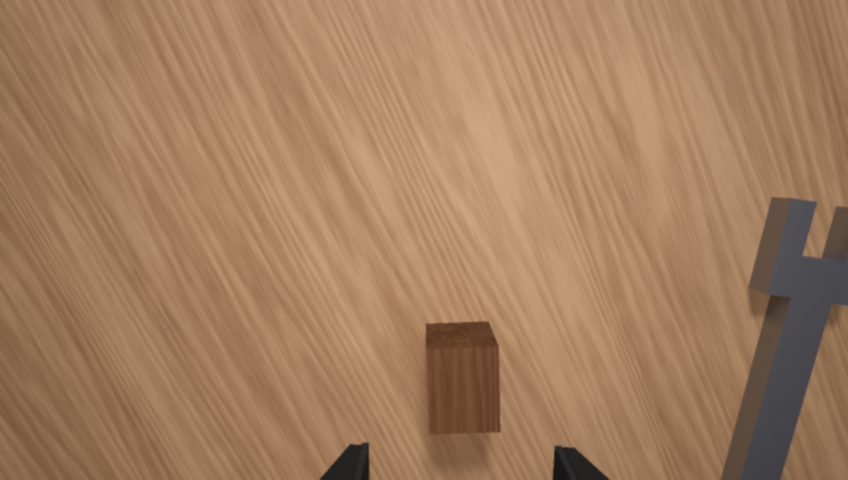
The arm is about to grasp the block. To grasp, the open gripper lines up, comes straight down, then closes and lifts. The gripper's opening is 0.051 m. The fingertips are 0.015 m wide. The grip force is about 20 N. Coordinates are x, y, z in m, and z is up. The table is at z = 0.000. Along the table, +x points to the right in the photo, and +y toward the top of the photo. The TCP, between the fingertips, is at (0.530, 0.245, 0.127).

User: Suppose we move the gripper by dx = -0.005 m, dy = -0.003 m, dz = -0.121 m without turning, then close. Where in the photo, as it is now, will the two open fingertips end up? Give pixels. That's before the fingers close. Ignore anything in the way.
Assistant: (390, 325) and (481, 326)

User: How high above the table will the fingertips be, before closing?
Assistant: 0.005 m

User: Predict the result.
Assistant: A finger hits the block on the way in.

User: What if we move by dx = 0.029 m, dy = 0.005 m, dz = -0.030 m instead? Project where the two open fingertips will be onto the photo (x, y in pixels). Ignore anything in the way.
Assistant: (463, 395) and (611, 397)

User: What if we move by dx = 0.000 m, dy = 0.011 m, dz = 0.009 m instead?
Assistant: (363, 450) and (565, 453)

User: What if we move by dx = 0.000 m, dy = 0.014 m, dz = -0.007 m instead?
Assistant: (371, 407) and (548, 410)

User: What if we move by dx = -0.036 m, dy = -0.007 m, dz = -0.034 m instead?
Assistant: (283, 420) and (425, 422)
